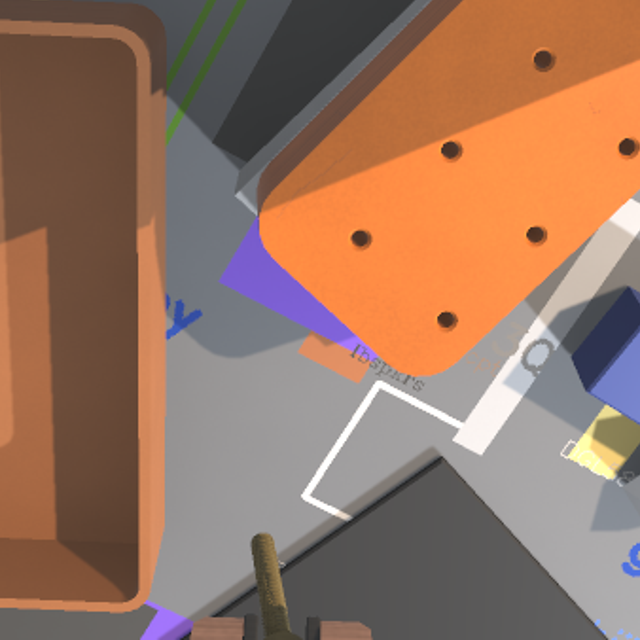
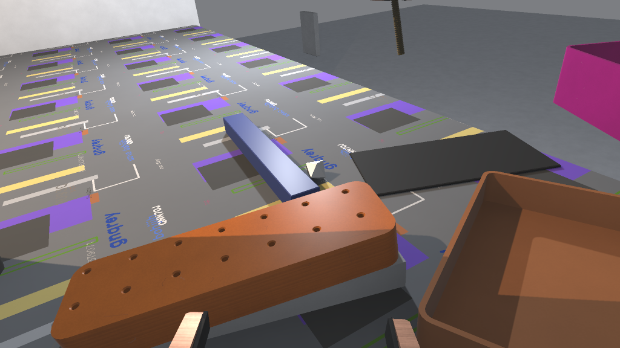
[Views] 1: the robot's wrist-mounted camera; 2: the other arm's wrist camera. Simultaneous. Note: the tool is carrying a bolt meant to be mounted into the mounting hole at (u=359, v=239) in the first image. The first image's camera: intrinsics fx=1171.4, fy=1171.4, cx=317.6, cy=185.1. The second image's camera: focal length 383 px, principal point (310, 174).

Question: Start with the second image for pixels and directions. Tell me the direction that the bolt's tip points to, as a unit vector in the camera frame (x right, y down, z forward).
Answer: [0.23, 0.85, 0.46]
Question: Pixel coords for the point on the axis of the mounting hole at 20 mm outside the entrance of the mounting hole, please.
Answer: (356, 182)
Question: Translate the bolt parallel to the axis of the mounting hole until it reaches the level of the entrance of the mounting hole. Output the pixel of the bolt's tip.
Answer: (410, 202)
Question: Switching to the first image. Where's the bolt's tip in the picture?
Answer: (262, 542)
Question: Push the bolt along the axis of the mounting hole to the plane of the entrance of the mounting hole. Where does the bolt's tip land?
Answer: (253, 324)
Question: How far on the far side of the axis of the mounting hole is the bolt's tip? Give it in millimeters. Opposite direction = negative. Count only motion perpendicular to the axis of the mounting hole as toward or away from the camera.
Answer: 12.7
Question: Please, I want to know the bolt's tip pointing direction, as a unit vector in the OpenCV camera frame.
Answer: [-0.14, -0.26, 0.95]
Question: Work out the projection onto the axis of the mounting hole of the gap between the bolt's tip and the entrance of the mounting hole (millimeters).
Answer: 75.1 mm
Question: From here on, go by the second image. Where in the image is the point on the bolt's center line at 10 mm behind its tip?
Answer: (398, 28)
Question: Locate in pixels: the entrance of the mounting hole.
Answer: (360, 214)
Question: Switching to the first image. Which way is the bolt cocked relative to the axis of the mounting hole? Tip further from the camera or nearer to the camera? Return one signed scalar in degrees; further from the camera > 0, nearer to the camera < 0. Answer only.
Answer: -2
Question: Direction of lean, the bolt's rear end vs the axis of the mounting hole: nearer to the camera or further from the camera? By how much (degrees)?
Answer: Further, 2 degrees
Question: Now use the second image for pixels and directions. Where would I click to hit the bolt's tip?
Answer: (401, 54)
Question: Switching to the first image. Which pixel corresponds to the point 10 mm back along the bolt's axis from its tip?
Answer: (270, 589)
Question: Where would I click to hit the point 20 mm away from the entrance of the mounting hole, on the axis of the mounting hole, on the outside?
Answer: (372, 274)
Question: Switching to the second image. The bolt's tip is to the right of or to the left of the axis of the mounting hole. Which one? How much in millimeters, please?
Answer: Right, 24.8 mm
